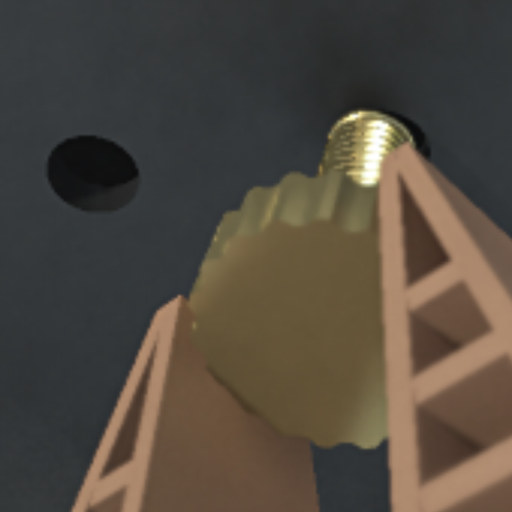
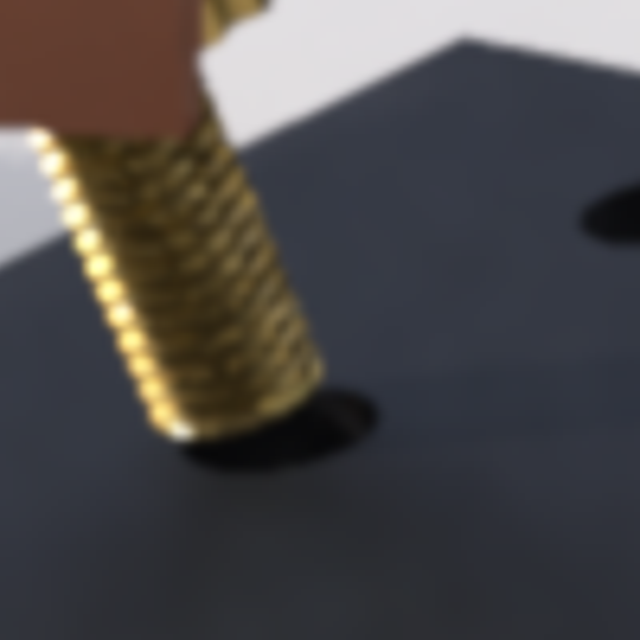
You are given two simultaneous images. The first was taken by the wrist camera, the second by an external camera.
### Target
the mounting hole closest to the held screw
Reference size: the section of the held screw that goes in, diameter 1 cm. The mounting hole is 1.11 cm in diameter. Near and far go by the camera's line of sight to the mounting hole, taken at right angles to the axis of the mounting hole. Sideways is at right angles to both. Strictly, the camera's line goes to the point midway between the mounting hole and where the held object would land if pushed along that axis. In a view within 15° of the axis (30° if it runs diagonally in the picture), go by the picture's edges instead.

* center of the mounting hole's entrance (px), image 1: [379, 152]
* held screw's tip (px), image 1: [371, 148]
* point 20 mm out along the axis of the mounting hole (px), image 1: [379, 274]
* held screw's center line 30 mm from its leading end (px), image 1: [326, 327]
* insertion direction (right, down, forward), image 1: [0.11, -0.45, 0.89]
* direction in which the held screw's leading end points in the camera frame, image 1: [0.23, -0.37, 0.90]
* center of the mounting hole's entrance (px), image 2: [281, 429]
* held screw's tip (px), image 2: [241, 396]
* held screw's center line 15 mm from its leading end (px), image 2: [144, 166]
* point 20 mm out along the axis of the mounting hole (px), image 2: [206, 108]
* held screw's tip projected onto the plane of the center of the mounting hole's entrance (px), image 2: [248, 427]
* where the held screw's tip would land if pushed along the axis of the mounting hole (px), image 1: [372, 138]
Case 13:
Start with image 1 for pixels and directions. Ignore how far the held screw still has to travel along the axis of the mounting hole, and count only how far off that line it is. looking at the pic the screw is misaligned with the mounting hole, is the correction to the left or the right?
to the right
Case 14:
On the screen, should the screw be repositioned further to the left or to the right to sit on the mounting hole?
It should be repositioned further to the right.
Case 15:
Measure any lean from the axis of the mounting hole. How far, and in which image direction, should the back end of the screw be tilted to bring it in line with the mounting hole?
7° to the right
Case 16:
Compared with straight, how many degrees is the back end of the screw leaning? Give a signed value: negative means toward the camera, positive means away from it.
-5°
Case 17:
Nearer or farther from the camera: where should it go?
farther
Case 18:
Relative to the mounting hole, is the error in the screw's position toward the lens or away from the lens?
Toward the lens
